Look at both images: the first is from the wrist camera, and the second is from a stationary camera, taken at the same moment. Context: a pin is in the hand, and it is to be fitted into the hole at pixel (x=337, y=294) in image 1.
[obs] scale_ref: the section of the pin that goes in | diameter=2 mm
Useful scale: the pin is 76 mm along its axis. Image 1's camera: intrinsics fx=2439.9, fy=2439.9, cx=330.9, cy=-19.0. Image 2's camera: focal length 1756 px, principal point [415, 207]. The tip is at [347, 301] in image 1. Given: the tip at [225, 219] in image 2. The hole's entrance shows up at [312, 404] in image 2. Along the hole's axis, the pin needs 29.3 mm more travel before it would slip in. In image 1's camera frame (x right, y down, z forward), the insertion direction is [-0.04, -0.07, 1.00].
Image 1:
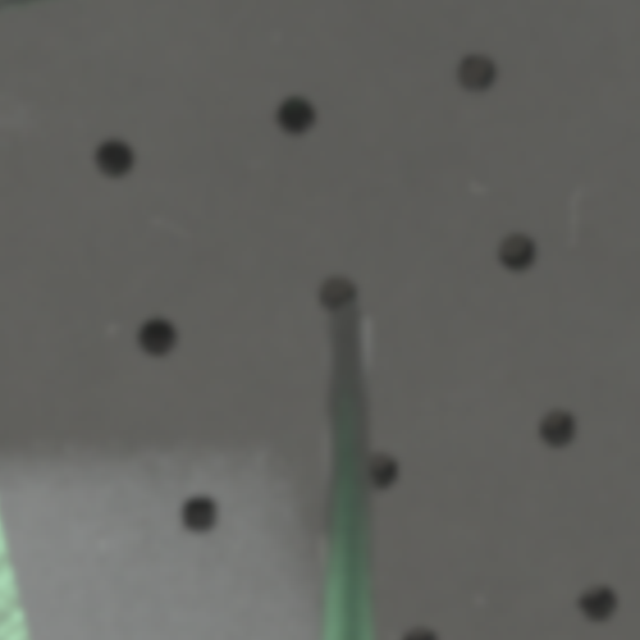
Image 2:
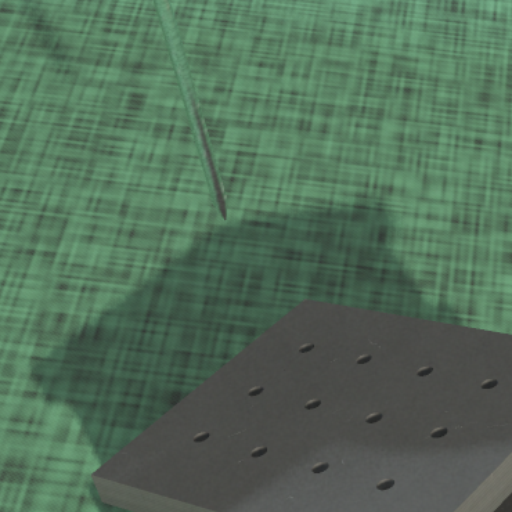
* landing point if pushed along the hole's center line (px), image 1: [328, 206]
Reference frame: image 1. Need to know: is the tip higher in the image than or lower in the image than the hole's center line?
higher
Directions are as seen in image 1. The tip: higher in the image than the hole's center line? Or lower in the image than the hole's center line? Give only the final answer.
higher
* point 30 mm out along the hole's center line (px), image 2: [249, 221]
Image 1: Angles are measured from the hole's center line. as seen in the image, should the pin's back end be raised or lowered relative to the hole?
it should be raised.
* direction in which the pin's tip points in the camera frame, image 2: [0.16, 0.79, 0.59]
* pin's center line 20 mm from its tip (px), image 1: [347, 485]
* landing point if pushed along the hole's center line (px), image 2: [287, 395]
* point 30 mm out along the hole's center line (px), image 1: [360, 413]
